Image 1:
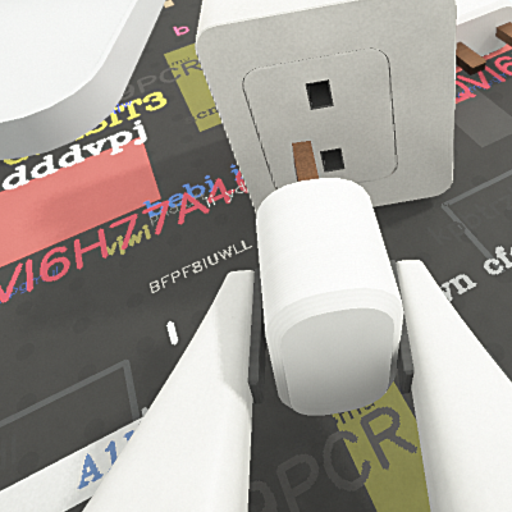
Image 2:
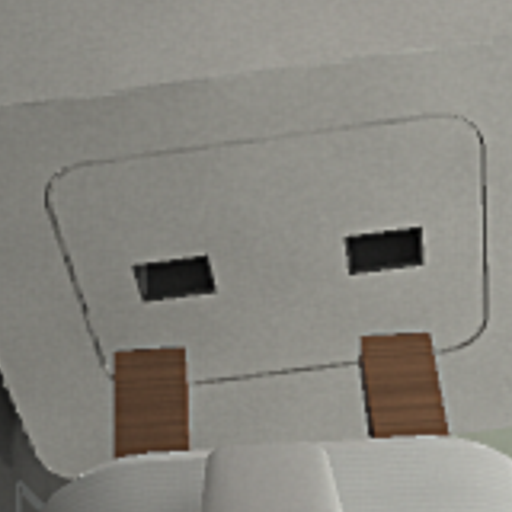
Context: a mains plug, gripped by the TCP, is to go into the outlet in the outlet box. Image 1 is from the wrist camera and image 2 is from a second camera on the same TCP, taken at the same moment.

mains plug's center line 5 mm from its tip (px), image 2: (276, 396)
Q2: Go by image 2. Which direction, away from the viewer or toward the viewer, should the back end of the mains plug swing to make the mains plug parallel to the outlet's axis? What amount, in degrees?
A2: toward, 4 degrees
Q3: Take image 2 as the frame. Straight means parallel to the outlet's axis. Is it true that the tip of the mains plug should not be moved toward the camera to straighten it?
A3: Yes
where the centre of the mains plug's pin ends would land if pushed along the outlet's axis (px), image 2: (262, 219)
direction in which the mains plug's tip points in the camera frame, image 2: [-0.08, -0.76, 0.65]
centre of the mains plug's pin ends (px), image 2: (272, 351)
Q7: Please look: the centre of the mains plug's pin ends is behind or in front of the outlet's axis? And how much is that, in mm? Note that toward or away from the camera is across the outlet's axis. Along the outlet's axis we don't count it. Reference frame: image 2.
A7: in front, 6.7 mm
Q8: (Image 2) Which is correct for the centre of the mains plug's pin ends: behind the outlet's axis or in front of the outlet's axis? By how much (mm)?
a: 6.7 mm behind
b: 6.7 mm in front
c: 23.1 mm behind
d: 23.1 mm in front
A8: b
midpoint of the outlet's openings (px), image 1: (326, 129)
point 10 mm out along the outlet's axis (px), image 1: (330, 156)
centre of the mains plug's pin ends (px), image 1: (305, 186)
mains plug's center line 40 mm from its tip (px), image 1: (335, 349)
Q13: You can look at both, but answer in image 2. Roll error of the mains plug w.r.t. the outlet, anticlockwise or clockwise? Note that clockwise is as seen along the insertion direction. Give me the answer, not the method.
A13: clockwise
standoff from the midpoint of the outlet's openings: 17.7 mm
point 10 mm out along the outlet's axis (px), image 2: (285, 336)
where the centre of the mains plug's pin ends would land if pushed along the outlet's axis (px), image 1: (300, 136)
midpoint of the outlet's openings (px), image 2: (279, 265)
